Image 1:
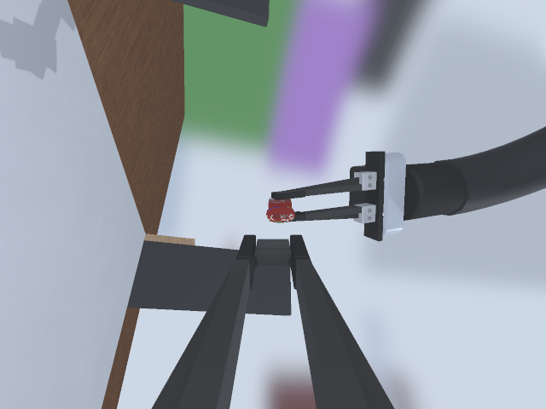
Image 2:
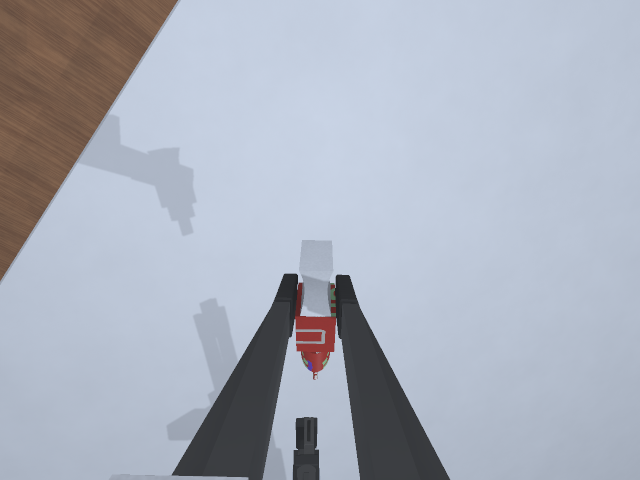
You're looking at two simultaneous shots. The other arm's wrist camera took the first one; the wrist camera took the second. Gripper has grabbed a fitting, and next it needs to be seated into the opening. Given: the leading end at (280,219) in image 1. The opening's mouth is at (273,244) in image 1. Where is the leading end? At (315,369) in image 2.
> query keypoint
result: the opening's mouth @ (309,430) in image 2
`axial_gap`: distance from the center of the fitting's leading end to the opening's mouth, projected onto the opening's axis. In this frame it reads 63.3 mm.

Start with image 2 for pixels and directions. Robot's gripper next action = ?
Twist the fitting 2 degrees counterclockwise, as seen from its back end. Shift the fitting 3 mm left and 6 mm to the far side. Then slide it straight in.
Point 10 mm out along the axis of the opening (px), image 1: (273,238)
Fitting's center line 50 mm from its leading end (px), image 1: (279,205)
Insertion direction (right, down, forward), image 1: [0.00, 0.18, -0.98]
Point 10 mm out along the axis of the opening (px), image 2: (309,420)
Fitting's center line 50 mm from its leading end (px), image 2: (316,285)
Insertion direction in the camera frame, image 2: [-0.03, 0.84, 0.54]
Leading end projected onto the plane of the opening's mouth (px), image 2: (313,440)
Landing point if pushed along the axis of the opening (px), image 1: (284,248)
